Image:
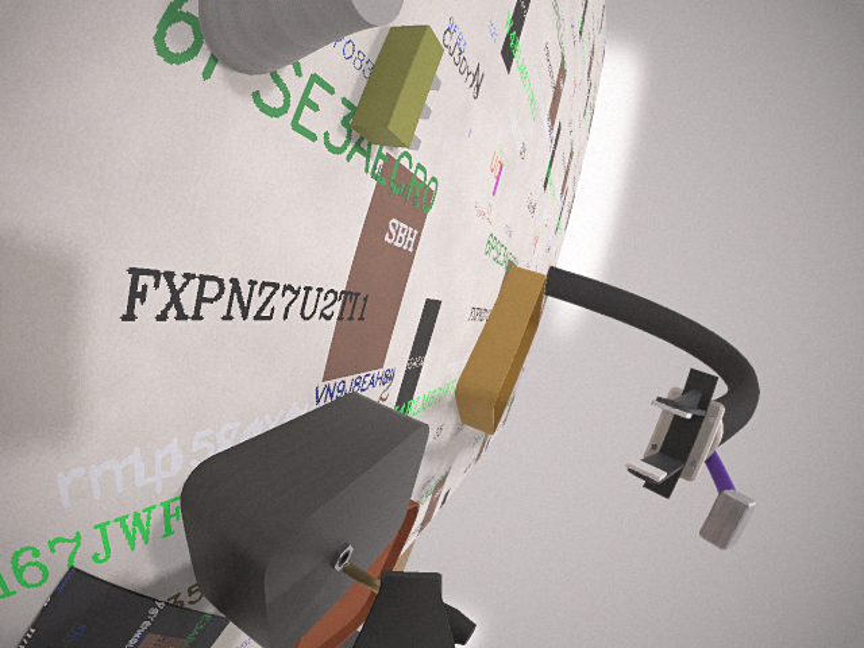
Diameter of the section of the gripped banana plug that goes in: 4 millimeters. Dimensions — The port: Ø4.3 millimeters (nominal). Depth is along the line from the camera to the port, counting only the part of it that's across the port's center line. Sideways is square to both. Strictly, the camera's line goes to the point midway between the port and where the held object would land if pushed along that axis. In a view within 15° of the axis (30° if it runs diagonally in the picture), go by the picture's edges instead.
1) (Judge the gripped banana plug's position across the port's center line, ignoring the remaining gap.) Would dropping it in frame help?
No
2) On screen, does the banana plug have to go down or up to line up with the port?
Up
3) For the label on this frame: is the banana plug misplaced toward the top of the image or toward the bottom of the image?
Bottom
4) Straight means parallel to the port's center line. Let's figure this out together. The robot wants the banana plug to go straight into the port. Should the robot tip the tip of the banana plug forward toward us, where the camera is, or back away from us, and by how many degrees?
Forward toward us, 10 degrees.
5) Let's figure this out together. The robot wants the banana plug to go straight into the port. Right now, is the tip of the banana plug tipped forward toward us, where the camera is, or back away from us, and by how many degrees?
Back away from us, 10 degrees.
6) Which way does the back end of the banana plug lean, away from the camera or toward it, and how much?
Toward the camera, 10 degrees.
